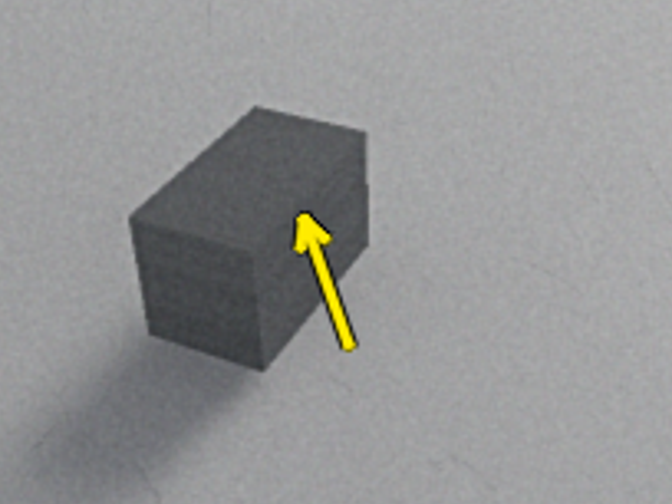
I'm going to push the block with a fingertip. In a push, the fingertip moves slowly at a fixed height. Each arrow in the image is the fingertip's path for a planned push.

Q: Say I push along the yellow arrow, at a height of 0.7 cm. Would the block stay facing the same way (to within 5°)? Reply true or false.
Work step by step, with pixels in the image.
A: The push goes from [349, 345] to [304, 219].
In the image, it goes mostly up.
The center of mass is at [259, 231]. Projected to the push's height, it's at [261, 255].
The push's line passes right of the center of mass.
Pushing up, right of the center of mass, turns it counterclockwise.
Answer: false
